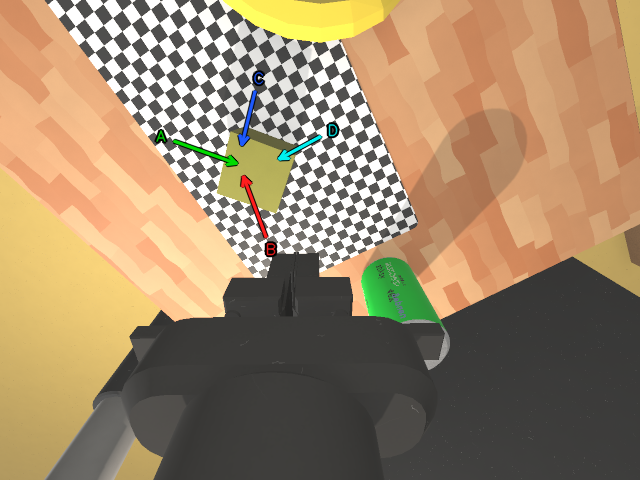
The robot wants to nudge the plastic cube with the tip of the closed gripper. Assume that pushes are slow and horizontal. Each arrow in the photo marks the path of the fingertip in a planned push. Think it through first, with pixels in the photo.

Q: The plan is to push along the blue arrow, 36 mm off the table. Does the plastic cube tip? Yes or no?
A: Center of mass: [260, 168]
Path: [254, 91] to [242, 144]
The push is 36 mm up, and the edge of the base is 32 mm past the center of mass.
Tipping takes table friction over about 0.9, and most tables have less.
Answer: No
